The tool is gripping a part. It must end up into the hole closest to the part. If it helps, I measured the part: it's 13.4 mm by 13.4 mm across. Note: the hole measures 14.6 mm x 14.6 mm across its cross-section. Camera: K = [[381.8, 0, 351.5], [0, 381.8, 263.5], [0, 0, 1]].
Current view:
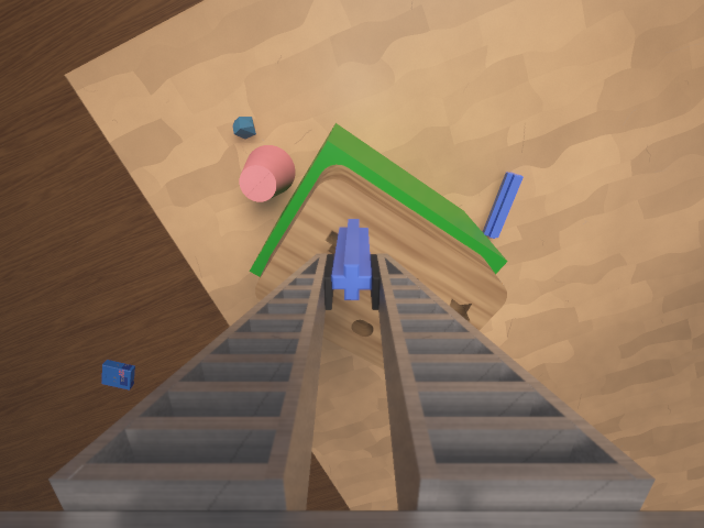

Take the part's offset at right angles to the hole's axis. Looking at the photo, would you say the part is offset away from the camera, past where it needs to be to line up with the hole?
No

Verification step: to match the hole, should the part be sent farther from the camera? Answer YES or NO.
YES

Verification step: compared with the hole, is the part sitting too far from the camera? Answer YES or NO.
NO

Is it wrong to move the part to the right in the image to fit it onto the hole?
Yes

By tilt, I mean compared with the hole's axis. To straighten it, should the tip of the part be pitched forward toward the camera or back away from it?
The tip should be pitched forward toward the camera.

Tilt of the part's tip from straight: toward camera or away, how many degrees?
Away, 2°

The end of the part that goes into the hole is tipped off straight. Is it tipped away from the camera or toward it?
away

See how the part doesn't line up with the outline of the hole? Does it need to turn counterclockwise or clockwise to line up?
clockwise

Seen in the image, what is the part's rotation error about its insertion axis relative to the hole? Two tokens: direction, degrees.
anticlockwise 33
